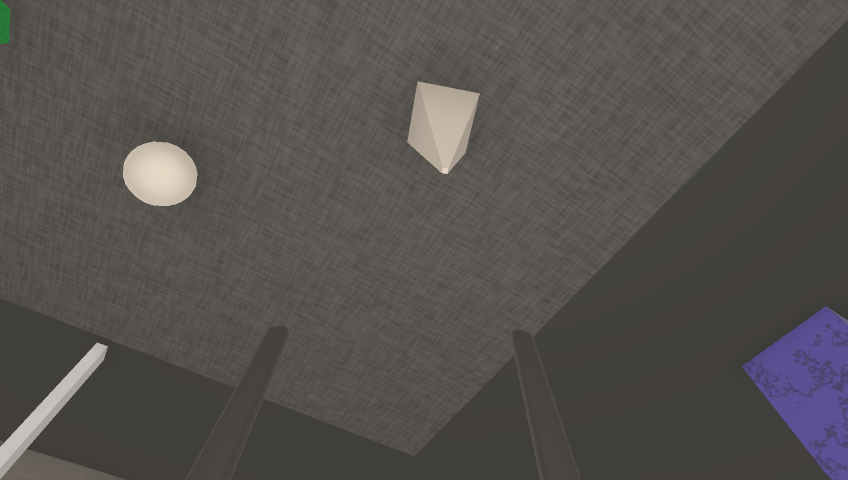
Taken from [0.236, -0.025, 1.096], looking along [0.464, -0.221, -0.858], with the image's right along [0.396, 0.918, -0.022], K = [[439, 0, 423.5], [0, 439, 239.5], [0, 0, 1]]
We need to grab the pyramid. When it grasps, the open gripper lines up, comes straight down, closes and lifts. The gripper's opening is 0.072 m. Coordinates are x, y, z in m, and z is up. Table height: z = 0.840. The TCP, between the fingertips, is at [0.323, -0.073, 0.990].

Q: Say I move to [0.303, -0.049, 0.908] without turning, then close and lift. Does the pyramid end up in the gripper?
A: Yes

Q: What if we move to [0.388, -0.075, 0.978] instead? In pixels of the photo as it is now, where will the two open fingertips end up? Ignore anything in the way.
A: [378, 421] and [551, 425]

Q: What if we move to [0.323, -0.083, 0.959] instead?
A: [290, 282] and [474, 285]

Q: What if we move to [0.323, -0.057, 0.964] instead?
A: [346, 269] and [543, 272]

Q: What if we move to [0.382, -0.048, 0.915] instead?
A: [432, 297] and [571, 299]
